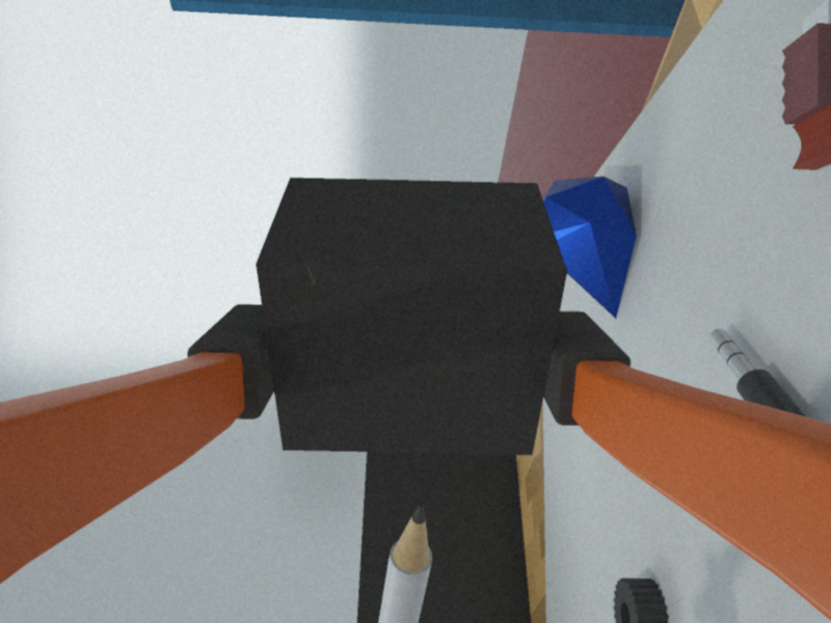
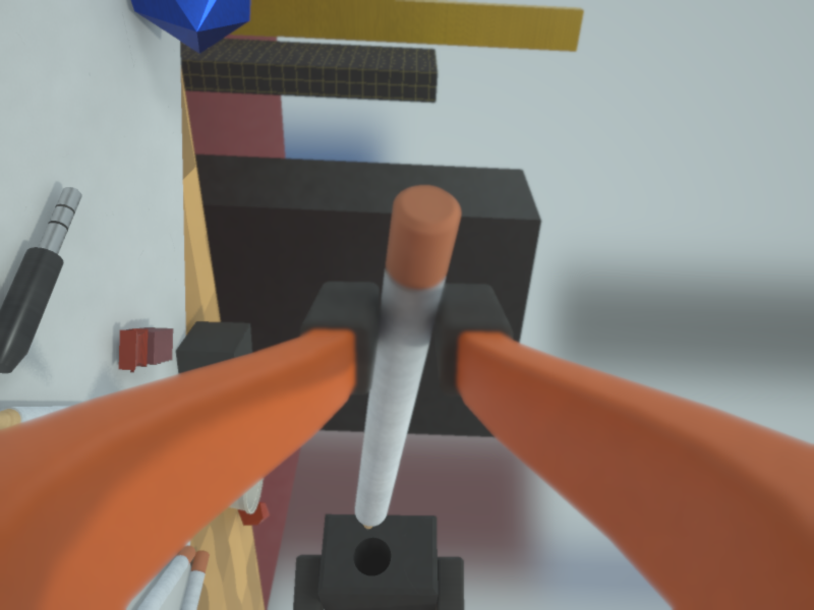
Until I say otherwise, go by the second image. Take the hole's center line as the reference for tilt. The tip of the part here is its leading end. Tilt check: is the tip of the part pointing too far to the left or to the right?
left
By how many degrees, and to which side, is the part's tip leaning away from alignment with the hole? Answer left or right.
5 degrees, left
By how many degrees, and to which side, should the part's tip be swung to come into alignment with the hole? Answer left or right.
5 degrees, right
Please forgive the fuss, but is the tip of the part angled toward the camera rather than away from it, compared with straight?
No
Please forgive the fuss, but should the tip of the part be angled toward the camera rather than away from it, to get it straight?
Yes
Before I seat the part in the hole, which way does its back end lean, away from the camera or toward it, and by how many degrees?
Toward the camera, by 2 degrees.
